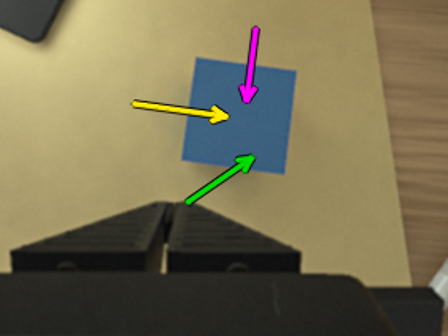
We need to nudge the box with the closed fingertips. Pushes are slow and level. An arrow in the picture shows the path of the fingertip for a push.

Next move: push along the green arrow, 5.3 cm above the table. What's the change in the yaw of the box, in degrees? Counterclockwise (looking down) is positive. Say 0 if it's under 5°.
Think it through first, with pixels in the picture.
The push goes from (188, 202) to (251, 158).
In the picture, it goes mostly right.
The center of mass is at (234, 119).
The push's line passes below the center of mass.
Pushing right, below the center of mass, turns it counterclockwise.
Answer: 16
